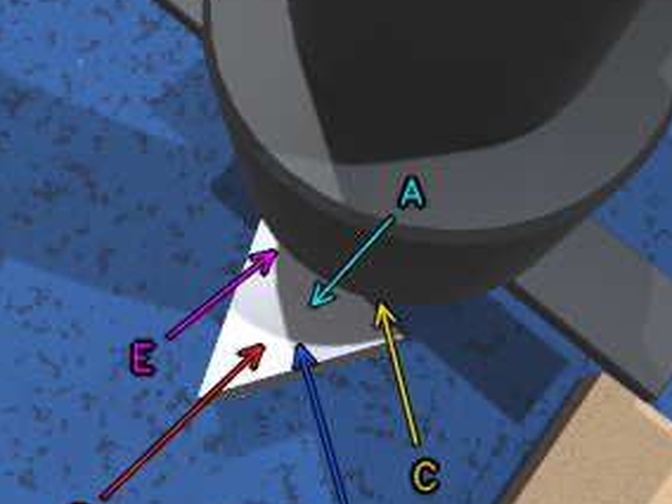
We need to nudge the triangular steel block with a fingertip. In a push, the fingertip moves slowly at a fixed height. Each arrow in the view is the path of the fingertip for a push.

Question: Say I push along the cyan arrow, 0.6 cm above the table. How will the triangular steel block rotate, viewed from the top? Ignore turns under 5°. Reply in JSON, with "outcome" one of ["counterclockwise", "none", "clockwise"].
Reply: {"outcome": "none"}
